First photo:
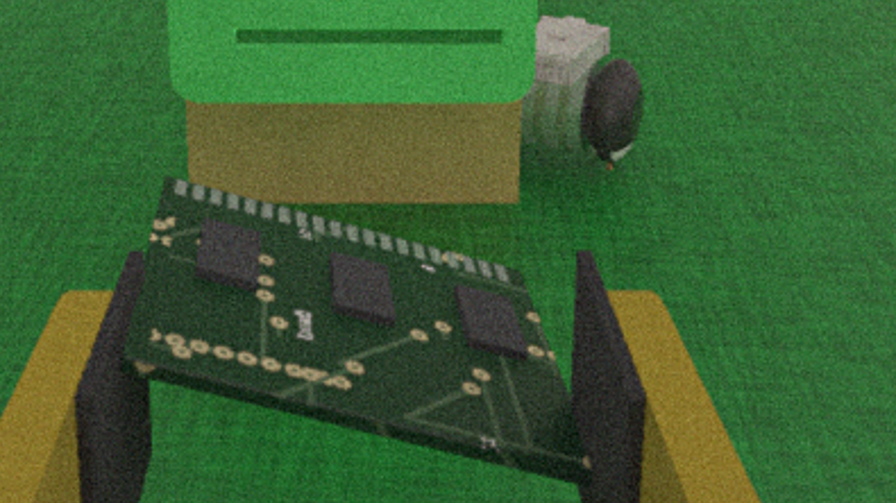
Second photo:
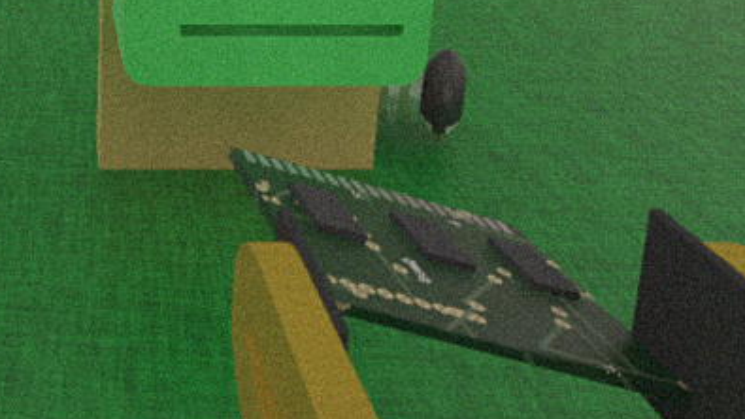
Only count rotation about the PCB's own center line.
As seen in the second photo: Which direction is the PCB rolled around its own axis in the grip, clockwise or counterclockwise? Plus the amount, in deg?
clockwise, 18°

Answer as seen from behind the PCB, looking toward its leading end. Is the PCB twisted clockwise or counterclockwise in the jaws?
clockwise

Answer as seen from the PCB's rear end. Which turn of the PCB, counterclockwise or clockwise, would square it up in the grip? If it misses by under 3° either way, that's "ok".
counterclockwise
